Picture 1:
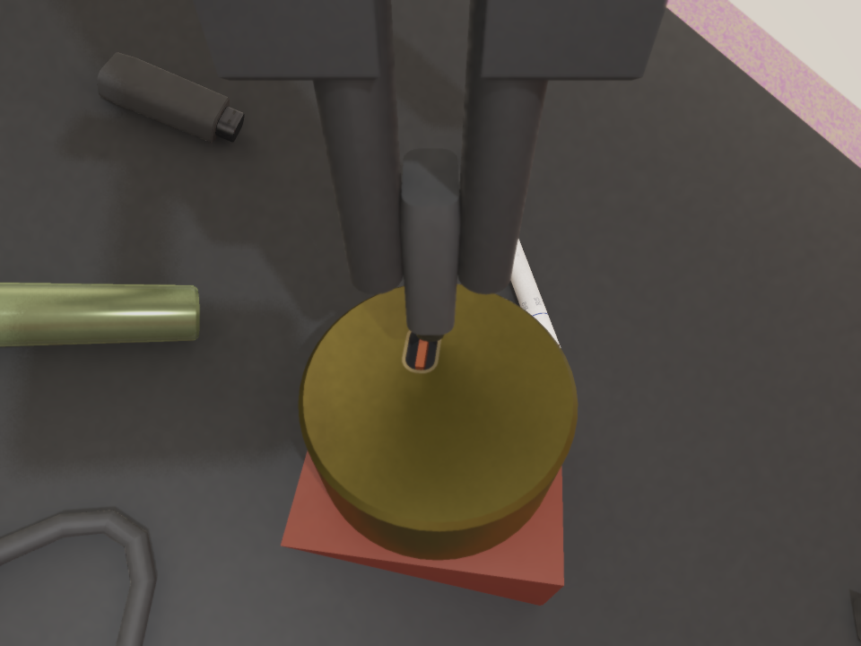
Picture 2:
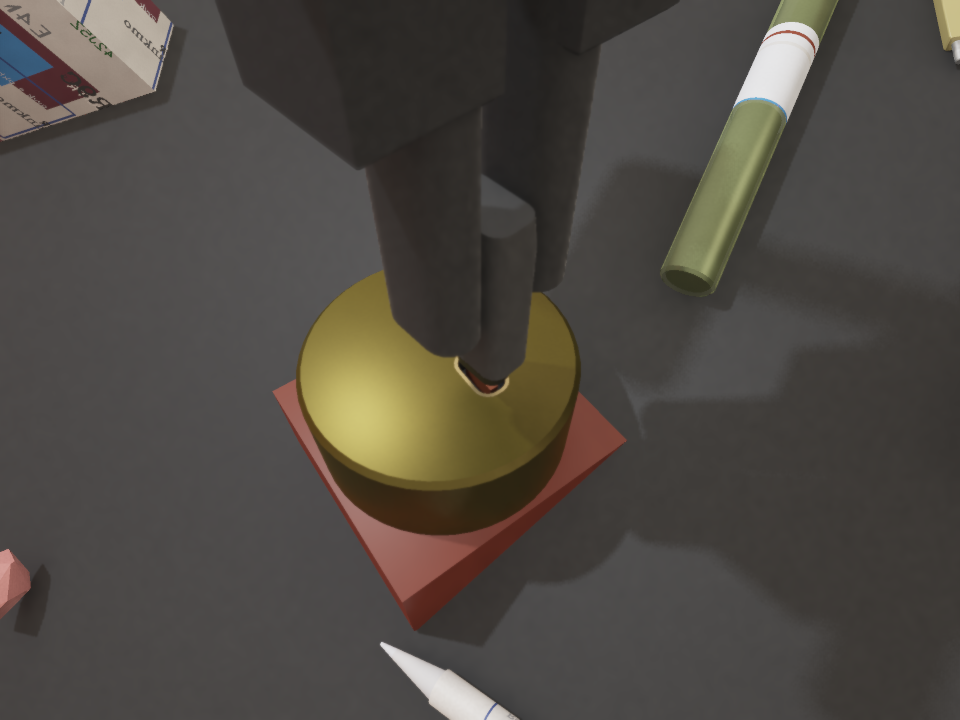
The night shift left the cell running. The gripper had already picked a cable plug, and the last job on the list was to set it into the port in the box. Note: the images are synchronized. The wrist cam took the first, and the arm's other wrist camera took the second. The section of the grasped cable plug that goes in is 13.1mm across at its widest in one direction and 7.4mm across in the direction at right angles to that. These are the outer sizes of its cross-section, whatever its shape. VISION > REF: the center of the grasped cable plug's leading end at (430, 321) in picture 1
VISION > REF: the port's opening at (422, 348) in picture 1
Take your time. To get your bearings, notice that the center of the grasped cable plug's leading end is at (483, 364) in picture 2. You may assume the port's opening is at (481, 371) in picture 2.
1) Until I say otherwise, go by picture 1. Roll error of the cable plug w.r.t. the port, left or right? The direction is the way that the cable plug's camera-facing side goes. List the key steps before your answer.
Across its leading end, its midline runs from (416, 321) to (444, 321)
Matched to the port, that would run from (416, 319) to (444, 322)
So it's rolled about 7° right
Answer: Right
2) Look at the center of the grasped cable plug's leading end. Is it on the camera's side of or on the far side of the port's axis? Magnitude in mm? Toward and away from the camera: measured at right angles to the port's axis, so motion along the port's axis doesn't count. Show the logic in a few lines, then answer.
Picture 1: leading end at (430, 321), port at (422, 348)
Picture 2: leading end at (483, 364), port at (481, 371)
Let g be the gap along the axis, d the offset away from picture 1's camera, and s the offset to the right in picture 1
s ≈ 2.3 mm
In picture 1 it looks 6.9 mm out along the axis: 0.55 g + 0.83 d - 0.01 s = 6.9
In picture 2 it looks 1.6 mm out along the axis: 0.57 g - 0.58 d - 0.57 s = 1.6
Solving: g = 8.1 mm, d = 3.0 mm
Answer: 3.0 mm to the far side
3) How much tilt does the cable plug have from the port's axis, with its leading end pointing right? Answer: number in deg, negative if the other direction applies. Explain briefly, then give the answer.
Leading end at (430, 321)
30 mm back along its center line: (430, 237)
If it were straight, that would be at (430, 237)
The difference has a component of 0.0 px left
At about 4.71 px/mm, that's 0.0 / 4.71 = 0.0 mm
Its rear end leans asin(0.0 / 30) = 0° that way
Answer: 0
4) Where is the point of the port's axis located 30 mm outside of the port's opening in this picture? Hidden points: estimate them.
(420, 273)
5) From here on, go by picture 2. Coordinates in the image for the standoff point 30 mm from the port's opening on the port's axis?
(481, 286)
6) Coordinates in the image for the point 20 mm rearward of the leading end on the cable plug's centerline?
(483, 307)
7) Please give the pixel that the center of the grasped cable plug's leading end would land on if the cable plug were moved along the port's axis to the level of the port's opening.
(483, 384)
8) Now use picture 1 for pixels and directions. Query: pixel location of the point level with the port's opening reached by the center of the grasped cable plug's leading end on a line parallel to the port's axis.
(430, 339)
